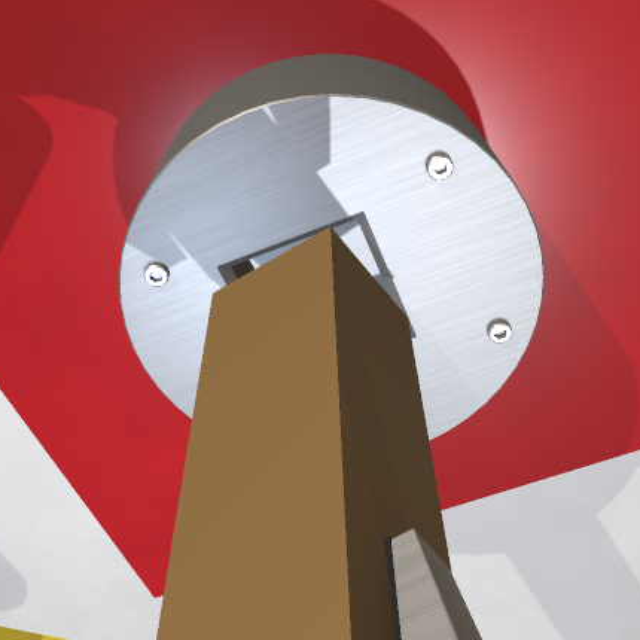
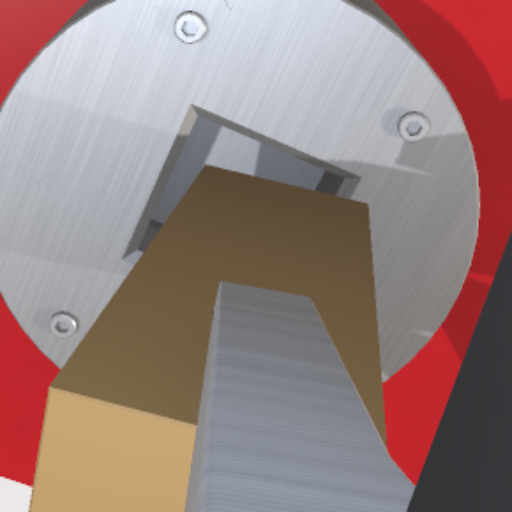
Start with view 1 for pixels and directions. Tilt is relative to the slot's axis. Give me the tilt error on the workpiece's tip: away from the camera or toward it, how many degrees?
Toward the camera, 10°
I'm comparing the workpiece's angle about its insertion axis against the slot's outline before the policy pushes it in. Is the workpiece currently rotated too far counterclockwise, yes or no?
Yes.
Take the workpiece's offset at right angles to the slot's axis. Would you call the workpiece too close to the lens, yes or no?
Yes
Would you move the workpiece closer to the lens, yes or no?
No
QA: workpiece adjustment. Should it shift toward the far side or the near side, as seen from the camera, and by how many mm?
Far side, 5 mm
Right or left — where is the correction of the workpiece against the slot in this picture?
Right
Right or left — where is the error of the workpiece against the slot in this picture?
Left
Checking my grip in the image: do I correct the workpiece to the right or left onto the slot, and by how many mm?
Right, 1 mm
